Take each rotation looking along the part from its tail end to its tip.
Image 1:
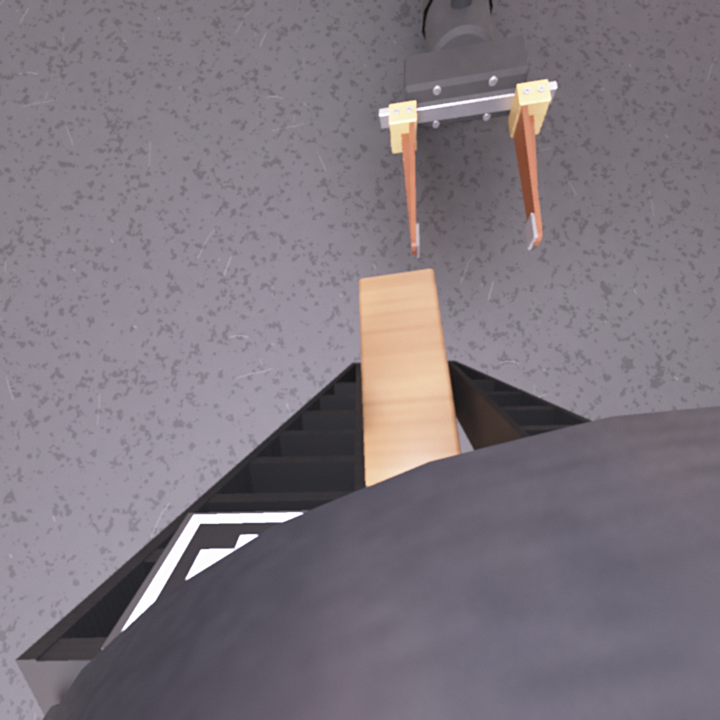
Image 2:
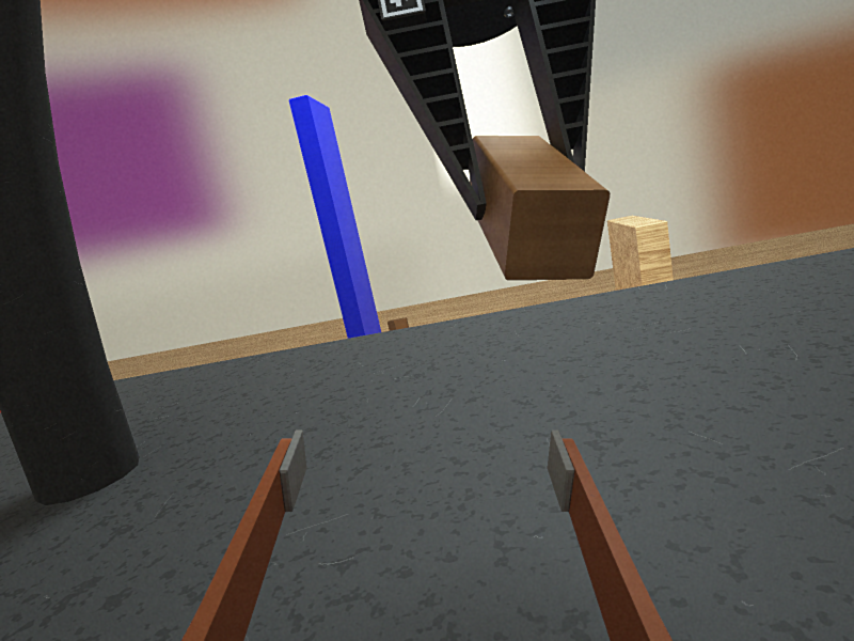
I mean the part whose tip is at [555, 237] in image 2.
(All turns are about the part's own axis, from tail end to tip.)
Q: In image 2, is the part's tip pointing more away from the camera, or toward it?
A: toward
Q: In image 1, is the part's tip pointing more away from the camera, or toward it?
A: away
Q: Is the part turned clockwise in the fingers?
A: no
